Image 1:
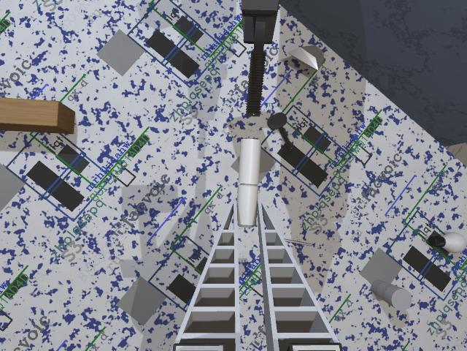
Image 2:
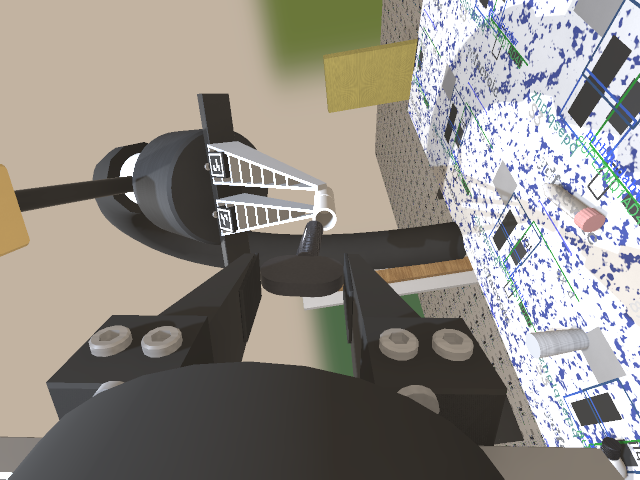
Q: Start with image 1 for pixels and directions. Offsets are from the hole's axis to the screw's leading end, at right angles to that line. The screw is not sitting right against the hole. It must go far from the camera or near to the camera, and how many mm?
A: Far from the camera, by 4 mm.
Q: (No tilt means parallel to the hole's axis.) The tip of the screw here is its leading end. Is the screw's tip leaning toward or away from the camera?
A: It's leaning away from the camera.
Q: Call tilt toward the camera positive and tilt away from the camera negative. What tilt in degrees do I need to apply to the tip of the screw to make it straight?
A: +4.3°
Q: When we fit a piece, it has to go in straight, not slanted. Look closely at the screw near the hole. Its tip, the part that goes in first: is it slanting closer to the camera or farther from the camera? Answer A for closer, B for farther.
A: B
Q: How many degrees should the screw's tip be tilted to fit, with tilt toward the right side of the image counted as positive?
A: 1.9°
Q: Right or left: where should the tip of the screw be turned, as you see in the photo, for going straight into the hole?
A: right
